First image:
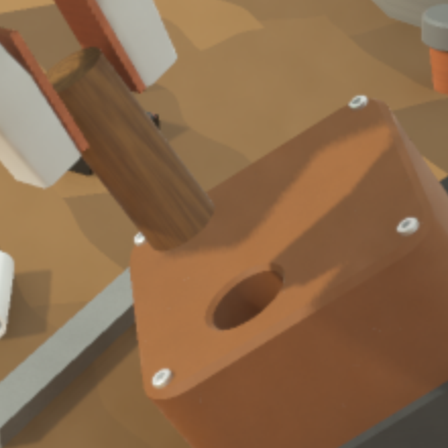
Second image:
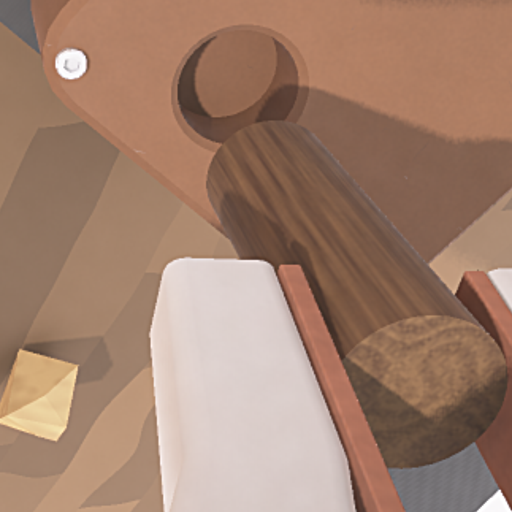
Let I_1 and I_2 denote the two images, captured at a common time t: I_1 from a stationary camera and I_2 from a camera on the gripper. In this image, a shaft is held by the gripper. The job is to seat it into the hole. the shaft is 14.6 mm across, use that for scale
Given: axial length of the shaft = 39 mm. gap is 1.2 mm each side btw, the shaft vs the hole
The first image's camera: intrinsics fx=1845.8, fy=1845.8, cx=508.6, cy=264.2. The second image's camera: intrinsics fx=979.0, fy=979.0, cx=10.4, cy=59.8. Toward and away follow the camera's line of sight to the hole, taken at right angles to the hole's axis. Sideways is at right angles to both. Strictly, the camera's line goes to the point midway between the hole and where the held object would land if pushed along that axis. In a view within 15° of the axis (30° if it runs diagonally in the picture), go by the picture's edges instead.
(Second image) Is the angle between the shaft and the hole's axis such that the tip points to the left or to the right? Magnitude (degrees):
1 degree left

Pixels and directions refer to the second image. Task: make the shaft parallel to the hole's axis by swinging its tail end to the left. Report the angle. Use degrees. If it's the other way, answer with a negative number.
1

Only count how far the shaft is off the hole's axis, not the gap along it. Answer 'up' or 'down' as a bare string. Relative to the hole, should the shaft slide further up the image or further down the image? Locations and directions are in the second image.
up

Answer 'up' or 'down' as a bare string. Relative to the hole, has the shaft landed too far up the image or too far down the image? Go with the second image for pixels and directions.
down

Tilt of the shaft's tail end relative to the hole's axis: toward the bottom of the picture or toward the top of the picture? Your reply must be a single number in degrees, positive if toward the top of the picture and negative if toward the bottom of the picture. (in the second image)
-1

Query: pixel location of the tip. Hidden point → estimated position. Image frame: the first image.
(182, 225)

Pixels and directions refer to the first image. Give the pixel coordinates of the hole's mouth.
(244, 296)

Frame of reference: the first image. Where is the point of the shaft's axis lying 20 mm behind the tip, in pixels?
(124, 148)

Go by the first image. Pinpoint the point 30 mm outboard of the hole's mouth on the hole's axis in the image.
(160, 188)

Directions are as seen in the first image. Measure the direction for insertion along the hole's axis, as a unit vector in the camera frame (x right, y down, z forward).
[0.47, 0.70, 0.53]

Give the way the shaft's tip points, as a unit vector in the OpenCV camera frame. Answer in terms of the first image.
[0.46, 0.72, 0.53]

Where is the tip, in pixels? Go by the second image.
(268, 178)

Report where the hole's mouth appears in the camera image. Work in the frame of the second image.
(240, 91)

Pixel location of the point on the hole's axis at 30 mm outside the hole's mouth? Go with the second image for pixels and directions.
(312, 188)

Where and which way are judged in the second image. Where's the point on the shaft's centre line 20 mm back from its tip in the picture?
(331, 269)

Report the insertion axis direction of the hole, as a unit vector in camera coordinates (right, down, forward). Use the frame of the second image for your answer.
[-0.04, -0.32, 0.95]

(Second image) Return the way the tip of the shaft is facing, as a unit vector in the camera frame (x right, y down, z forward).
[-0.06, -0.33, 0.94]

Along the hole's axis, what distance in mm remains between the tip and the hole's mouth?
22 mm

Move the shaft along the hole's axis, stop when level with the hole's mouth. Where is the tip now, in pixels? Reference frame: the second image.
(221, 107)

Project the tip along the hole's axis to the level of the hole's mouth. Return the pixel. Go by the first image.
(245, 305)
